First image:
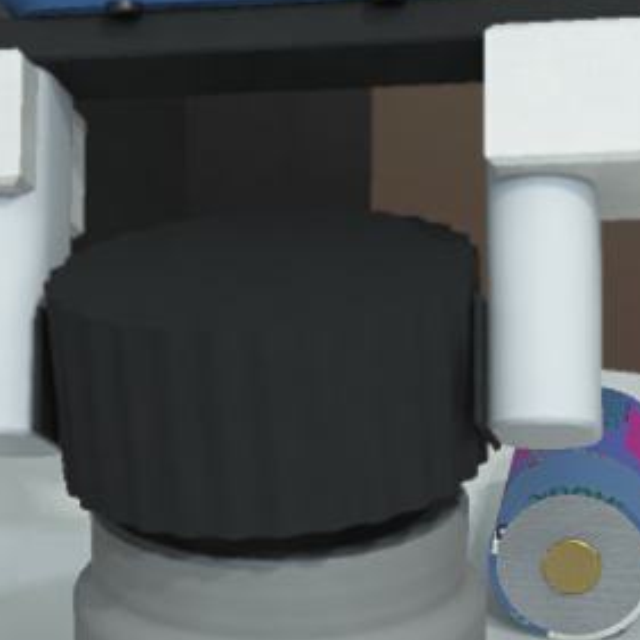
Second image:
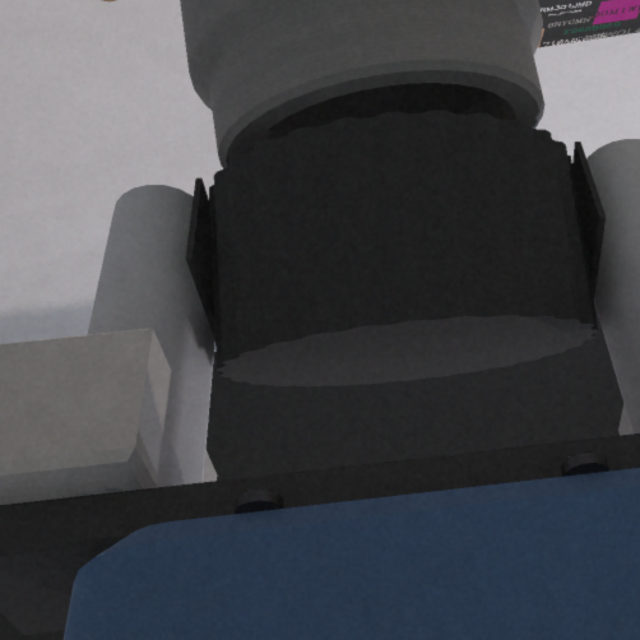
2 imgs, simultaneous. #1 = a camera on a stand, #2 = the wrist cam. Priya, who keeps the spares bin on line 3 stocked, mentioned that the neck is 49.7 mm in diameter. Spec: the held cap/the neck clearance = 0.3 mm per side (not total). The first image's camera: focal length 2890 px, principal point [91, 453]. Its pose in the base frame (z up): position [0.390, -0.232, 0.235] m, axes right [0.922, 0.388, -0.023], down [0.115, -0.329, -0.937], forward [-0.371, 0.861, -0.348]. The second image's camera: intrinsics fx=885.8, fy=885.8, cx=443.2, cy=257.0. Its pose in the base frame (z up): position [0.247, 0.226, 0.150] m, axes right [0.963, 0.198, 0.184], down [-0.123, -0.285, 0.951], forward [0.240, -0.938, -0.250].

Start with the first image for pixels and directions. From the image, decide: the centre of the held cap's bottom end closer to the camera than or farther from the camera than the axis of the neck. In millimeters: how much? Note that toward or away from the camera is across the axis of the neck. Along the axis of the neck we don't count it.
3.2 mm closer
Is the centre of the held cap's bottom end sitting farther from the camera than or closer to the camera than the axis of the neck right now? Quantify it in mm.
3.2 mm closer
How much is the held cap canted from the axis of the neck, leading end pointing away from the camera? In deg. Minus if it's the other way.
-1
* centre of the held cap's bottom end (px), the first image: [275, 461]
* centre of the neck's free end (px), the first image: [278, 491]
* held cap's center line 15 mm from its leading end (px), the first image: [266, 351]
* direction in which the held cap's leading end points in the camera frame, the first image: [0.10, 0.94, 0.33]
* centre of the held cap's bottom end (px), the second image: [393, 187]
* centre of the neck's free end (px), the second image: [385, 146]
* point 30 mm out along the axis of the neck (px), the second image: [420, 338]
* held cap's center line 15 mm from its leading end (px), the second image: [402, 281]
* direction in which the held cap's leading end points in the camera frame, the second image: [-0.11, -0.96, 0.26]
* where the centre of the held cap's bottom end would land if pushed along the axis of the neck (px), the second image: [387, 154]
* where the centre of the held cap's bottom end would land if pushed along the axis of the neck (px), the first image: [275, 500]
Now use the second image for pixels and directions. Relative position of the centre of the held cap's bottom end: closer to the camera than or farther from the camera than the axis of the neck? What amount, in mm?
3.2 mm farther
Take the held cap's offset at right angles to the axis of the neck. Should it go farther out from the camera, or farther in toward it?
Farther in toward the camera, 3.2 mm.
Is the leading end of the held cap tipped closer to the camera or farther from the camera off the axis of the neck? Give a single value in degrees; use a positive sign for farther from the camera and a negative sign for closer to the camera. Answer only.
0
